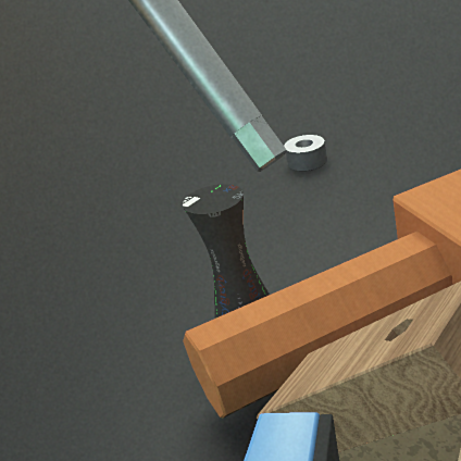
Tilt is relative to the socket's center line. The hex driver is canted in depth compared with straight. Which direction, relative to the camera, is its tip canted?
Toward the camera
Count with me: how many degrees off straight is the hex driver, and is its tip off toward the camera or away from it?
3.4 degrees, toward the camera.
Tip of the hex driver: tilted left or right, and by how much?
Left by 3.2°
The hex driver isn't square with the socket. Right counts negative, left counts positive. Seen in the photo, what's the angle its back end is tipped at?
-3.2°
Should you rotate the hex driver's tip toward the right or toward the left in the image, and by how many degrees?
Toward the right, 3.2°
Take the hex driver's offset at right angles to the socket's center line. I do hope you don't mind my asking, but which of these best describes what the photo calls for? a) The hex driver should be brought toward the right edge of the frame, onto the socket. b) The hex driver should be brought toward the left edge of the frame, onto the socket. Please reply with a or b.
b
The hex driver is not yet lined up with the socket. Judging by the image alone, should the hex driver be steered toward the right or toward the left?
Toward the left
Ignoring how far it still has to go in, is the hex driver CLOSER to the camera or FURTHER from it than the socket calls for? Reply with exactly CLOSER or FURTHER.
FURTHER
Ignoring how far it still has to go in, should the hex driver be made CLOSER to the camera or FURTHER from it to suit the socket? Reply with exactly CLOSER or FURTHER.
CLOSER
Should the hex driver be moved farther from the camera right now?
No
